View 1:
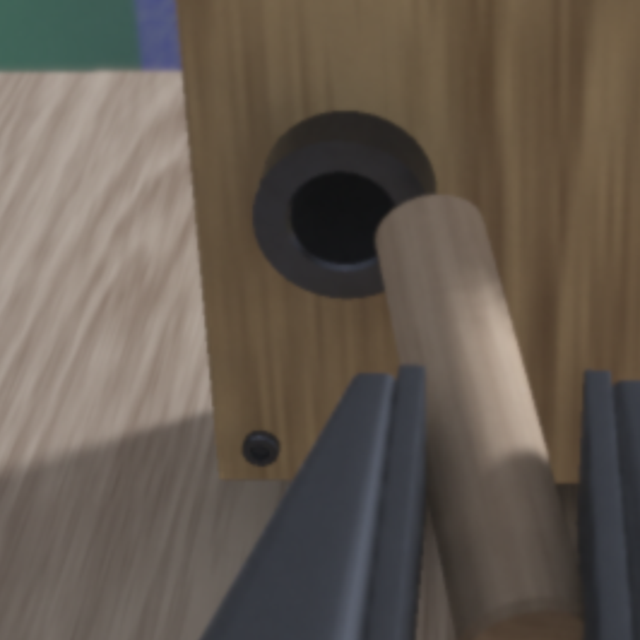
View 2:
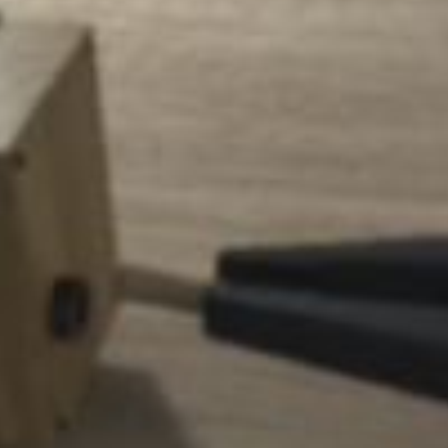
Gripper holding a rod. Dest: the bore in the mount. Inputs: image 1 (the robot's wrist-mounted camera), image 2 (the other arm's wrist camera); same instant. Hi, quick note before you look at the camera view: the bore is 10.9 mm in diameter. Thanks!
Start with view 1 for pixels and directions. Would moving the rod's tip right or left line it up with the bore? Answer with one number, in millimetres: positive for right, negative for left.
-8.7

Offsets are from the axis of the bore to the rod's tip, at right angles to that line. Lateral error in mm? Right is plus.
8.7 mm
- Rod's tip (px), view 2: (117, 281)
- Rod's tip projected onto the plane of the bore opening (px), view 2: (89, 278)
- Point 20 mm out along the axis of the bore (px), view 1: (320, 332)

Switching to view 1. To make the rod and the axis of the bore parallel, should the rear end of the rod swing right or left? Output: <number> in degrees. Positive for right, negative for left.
-15
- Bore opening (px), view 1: (342, 221)
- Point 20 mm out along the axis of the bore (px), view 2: (151, 316)
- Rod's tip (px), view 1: (428, 228)

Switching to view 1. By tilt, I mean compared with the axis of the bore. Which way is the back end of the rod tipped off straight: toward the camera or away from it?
The back end is tipped away from the camera.
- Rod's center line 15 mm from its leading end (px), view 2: (169, 291)
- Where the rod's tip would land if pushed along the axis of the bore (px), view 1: (433, 187)
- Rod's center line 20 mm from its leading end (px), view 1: (468, 393)
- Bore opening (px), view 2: (81, 309)

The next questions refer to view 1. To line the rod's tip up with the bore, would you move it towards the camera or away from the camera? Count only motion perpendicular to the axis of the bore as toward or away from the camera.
Away

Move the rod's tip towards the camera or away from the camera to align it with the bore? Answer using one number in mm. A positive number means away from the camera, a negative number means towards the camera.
5.6
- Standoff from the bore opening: 8.2 mm

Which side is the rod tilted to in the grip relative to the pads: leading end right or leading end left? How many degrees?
13 degrees left
